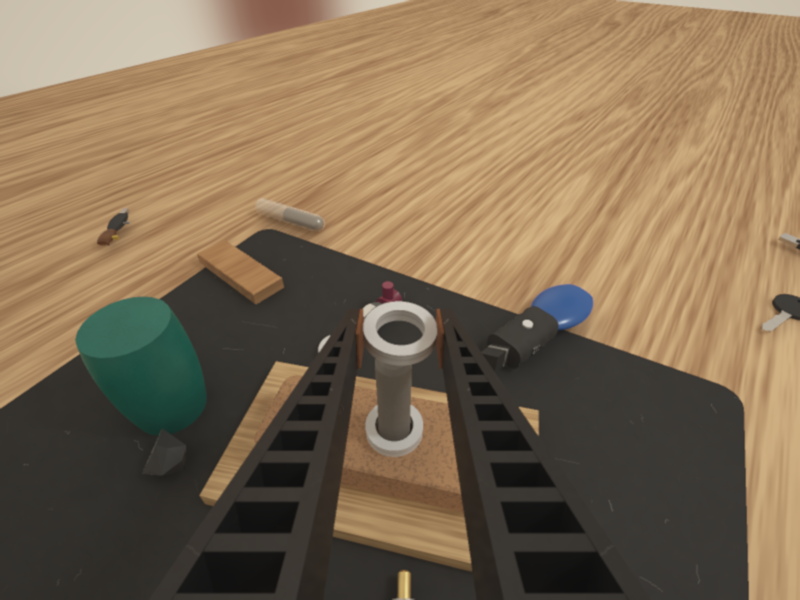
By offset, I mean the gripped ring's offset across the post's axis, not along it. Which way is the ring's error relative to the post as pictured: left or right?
Right
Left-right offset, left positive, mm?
-2.5 mm
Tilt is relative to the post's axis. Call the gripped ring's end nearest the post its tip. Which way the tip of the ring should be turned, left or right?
It should be turned to the right.
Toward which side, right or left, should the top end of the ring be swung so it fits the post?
left
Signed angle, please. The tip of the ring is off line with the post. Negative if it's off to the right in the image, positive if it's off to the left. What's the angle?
2.8°
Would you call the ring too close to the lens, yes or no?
Yes
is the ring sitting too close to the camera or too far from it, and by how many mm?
too close to the camera, 1.8 mm
